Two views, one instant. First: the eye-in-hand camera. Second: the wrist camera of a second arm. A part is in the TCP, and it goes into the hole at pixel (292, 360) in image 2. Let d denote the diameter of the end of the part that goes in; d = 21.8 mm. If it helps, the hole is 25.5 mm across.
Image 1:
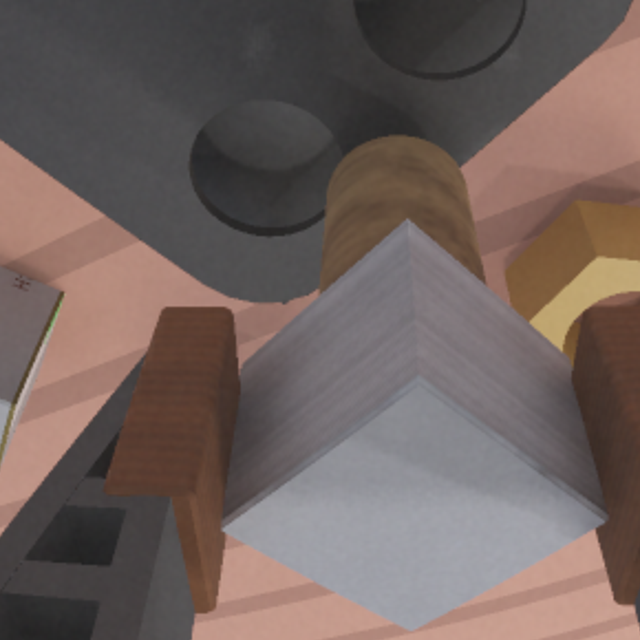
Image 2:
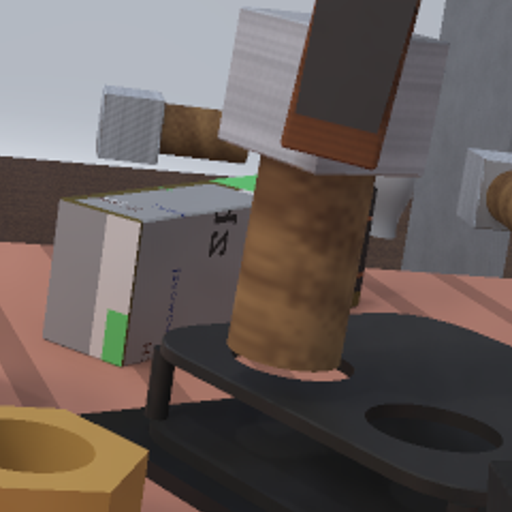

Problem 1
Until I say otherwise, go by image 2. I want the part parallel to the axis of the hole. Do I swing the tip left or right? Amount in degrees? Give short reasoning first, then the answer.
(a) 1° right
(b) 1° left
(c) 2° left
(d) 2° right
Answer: Tip at [283, 352]
30 mm back along its center line: [311, 200]
If it were straight, that would be at [306, 199]
The difference has a component of 4.7 px right
At about 5.35 px/mm, that's 4.7 / 5.35 = 0.9 mm
Its tail end leans asin(0.9 / 30) = 2° that way, so its tip points left
Answer: d

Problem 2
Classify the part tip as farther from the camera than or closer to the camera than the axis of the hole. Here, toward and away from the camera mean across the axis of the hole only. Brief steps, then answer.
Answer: Image 2: tip at [283, 352], hole at [292, 360]
Image 1: tip at [397, 199], hole at [266, 171]
Let g be the gap along the axis, d the offset away from image 2's camera, and s the offset to the right in image 2
s ≈ -2.0 mm
In image 2 it looks 1.2 mm out along the axis: 0.96 g + 0.27 d = 1.2
In image 1 it looks 20.6 mm across the axis (right is positive): -0.96 d - 0.28 s = 20.6
Solving: g = 7.1 mm, d = -20.9 mm
Answer: closer

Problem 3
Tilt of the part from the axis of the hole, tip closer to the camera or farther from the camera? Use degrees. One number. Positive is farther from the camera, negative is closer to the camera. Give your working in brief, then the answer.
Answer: If it were straight, the part would be seen about 74° from end-on
It's seen about 74° from end-on
Its tail end leans 74 - 74 = 0°
Answer: 0
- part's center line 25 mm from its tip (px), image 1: [402, 293]
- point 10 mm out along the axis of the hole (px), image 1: [259, 203]
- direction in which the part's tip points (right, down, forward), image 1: [0.01, -0.58, 0.82]
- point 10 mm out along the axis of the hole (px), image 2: [299, 313]
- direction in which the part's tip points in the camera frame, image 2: [-0.16, 0.97, 0.18]
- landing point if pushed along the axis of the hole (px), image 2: [277, 388]
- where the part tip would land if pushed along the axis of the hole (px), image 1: [396, 176]
